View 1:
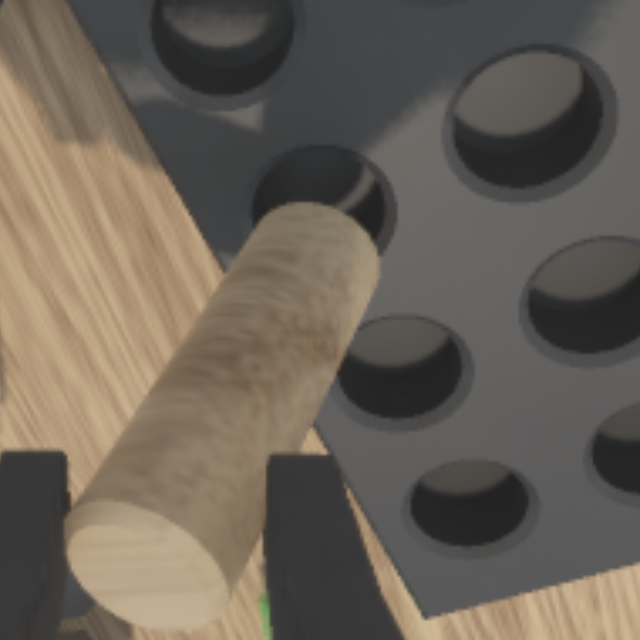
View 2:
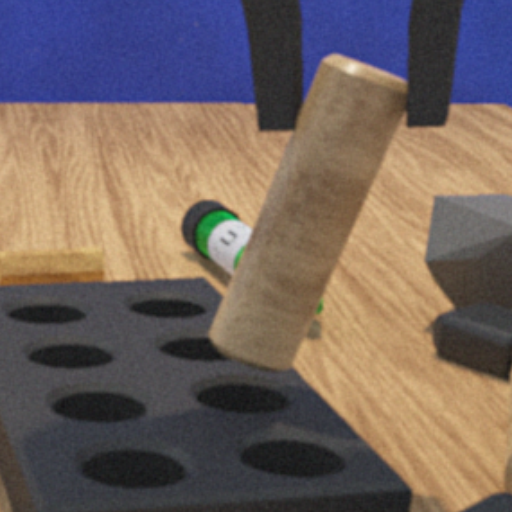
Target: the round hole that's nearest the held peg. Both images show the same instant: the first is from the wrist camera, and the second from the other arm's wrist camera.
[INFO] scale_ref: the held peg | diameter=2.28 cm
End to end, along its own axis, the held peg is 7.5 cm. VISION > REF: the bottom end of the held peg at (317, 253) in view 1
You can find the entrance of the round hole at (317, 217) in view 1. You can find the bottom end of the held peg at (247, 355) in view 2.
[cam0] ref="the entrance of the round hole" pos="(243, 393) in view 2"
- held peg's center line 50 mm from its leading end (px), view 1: (211, 444)
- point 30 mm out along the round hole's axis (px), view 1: (320, 302)
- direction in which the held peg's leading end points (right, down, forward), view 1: [0.42, -0.58, 0.70]
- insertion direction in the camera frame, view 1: [0.14, -0.53, 0.84]
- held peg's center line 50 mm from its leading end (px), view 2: (327, 170)
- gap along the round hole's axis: 9.3 mm
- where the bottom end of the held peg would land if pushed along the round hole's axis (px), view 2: (245, 389)
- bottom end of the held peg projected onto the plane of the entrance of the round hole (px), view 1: (316, 229)
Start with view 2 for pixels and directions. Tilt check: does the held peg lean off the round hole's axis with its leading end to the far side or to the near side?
near side
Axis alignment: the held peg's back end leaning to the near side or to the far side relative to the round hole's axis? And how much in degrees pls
far side, 4°
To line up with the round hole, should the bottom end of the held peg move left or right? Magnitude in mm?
left, 0.4 mm
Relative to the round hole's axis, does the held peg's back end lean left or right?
right
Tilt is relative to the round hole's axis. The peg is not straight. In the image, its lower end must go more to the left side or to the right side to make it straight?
right
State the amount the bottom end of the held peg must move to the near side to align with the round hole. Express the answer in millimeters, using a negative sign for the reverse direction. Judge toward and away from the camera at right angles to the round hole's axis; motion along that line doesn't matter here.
+2.4
